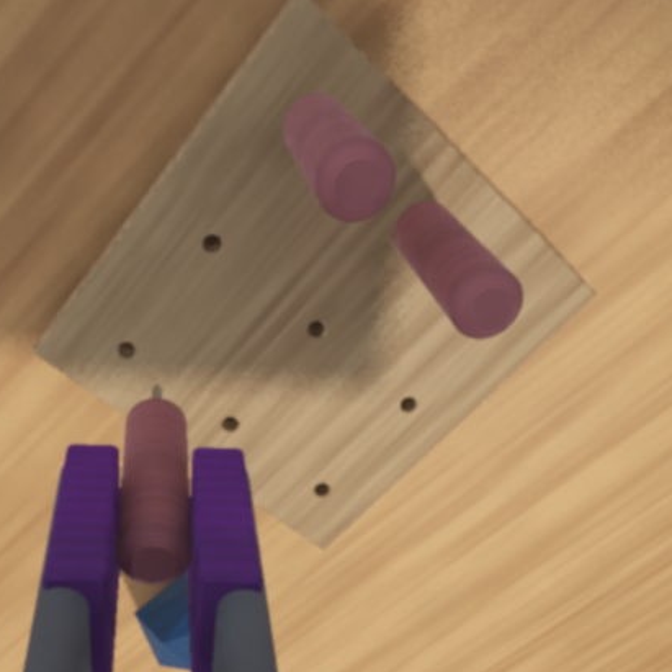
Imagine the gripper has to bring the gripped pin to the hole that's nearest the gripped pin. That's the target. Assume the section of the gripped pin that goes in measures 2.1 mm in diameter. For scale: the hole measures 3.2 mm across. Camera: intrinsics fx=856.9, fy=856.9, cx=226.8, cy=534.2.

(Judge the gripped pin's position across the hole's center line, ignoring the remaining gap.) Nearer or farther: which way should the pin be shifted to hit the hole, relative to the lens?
Nearer
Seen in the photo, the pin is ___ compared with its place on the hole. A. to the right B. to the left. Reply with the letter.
A
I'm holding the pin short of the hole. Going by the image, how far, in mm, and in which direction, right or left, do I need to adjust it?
5.5 mm, left
